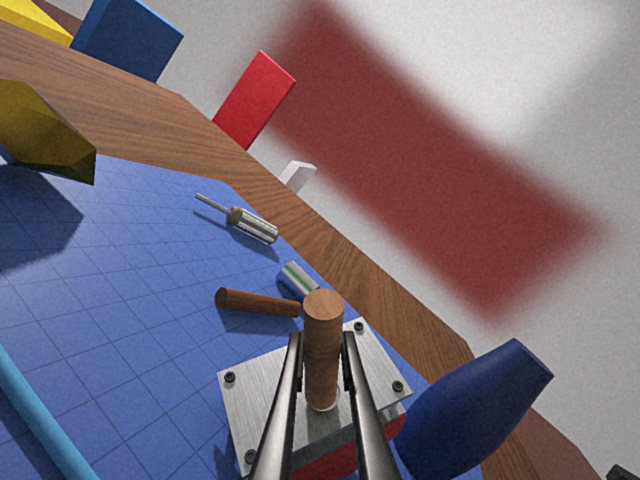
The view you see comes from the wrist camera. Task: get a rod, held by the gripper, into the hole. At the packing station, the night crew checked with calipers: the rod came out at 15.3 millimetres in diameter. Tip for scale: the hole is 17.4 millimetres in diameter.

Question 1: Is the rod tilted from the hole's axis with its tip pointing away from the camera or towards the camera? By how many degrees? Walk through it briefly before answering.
Tip at [320, 393]
50 mm back along its center line: [323, 328]
If it were straight, that would be at [320, 332]
The difference has a component of 4.5 px away from the camera
At about 2.16 px/mm, that's 4.5 / 2.16 = 2.1 mm
Its rear end leans asin(2.1 / 50) = 2° that way, so its tip points towards the camera
So: 2° towards
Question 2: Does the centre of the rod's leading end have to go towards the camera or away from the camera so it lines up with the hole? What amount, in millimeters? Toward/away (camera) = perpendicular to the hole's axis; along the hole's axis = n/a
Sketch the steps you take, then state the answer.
Tip at [320, 393], hole at [322, 392]
Gap along the axis ≈ 2.7 mm
Pushed straight in, it lands at [320, 396]
Its miss has a component of 3.7 px towards the camera
Scale that way ≈ 2.02 px/mm
Offset = 3.7 / 2.02 = 1.8 mm
So: 1.8 mm away
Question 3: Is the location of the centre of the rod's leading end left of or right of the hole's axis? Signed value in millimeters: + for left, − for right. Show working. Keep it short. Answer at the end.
Tip at [320, 393], hole at [322, 392]
Gap along the axis ≈ 2.7 mm
Pushed straight in, it lands at [320, 396]
Its miss has a component of 2.1 px left
Scale that way ≈ 2.04 px/mm
Offset = 2.1 / 2.04 = 1.0 mm
So: 1.0
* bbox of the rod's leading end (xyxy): [304, 379, 336, 409]
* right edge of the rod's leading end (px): [336, 394]
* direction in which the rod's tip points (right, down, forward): [-0.02, 0.79, 0.61]
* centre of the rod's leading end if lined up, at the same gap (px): [322, 390]
